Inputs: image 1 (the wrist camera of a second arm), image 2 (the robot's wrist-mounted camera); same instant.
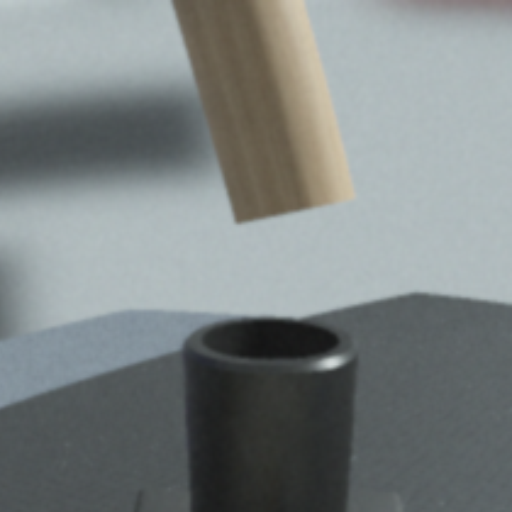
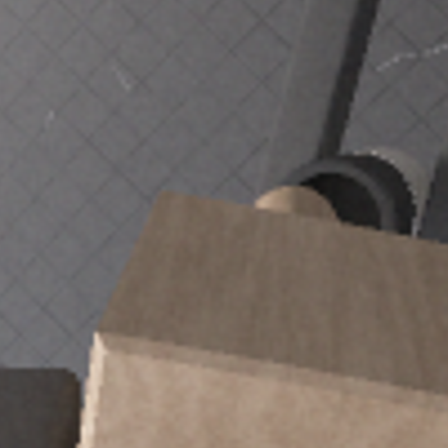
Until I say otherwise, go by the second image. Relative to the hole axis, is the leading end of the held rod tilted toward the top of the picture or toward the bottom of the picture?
up

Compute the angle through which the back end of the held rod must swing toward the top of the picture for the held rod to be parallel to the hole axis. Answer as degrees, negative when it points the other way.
7.9

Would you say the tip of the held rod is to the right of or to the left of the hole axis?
left

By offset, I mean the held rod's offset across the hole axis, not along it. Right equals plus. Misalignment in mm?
-1.5 mm

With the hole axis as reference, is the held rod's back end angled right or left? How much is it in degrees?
right, 12.7 deg
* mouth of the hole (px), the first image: [270, 337]
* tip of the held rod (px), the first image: [295, 210]
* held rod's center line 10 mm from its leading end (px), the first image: [254, 60]
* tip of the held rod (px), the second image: [293, 230]
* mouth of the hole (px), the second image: [330, 222]
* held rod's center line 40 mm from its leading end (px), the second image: [291, 408]
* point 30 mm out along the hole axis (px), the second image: [243, 263]
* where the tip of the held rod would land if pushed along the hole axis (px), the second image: [314, 220]
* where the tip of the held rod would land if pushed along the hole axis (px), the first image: [293, 337]

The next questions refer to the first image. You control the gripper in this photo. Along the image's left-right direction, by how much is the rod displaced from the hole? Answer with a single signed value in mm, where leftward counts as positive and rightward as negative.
-1.5 mm

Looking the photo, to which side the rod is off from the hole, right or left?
Right
